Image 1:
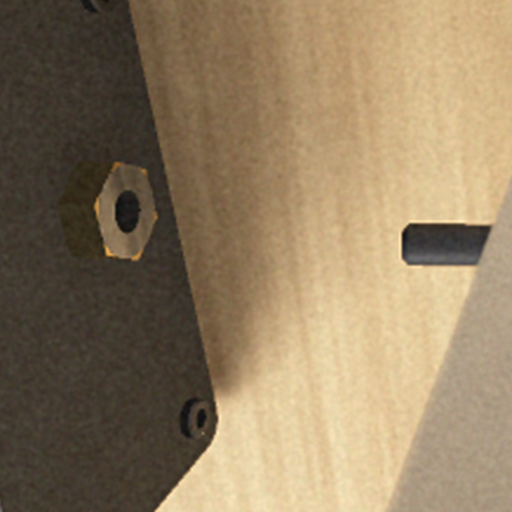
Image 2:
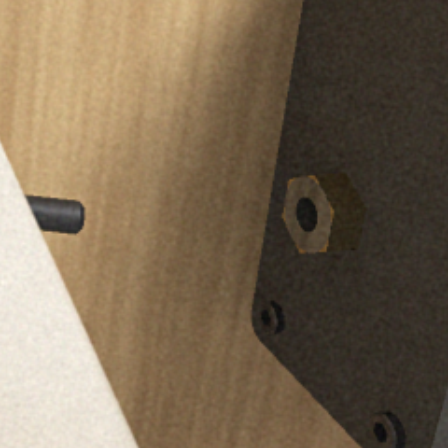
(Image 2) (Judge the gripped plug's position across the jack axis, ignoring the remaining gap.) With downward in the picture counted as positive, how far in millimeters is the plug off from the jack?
-2 mm

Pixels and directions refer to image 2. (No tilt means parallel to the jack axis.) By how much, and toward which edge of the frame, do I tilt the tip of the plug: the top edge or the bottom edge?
11° toward the top edge

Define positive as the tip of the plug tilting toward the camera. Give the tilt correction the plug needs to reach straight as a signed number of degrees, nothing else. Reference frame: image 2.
-9

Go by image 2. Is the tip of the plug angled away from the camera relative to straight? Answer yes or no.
no

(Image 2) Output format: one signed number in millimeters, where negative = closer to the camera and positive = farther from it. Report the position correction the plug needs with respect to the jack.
2

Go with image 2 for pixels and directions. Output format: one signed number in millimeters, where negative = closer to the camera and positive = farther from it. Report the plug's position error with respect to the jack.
-2
